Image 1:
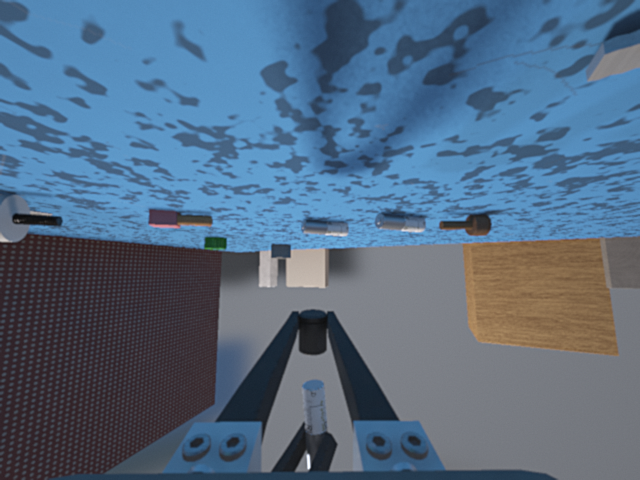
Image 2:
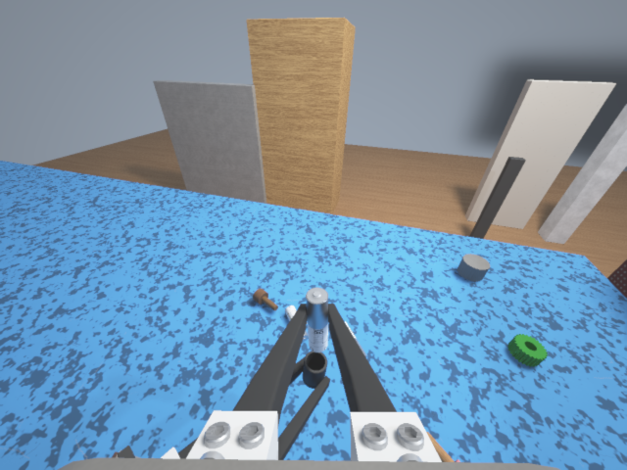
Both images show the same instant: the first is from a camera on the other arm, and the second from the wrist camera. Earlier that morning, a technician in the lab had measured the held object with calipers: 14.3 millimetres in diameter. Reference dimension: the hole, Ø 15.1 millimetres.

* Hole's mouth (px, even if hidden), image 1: (312, 349)
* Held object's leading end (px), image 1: (313, 384)
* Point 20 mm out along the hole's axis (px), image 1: (312, 380)
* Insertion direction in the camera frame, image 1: [0.00, -1.00, 0.02]
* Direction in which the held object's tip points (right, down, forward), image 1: [-0.08, -0.99, 0.10]
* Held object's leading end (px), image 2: (318, 343)
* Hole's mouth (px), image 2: (315, 361)
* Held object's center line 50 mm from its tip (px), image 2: (317, 295)
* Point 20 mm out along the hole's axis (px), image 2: (318, 345)
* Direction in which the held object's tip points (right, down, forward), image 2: [0.02, 0.85, 0.52]
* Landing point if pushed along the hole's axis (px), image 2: (315, 361)
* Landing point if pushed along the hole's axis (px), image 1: (313, 349)
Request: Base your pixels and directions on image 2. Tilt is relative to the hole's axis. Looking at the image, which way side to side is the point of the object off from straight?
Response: Right
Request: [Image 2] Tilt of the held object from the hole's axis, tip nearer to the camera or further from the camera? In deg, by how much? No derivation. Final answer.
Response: Further, 1°
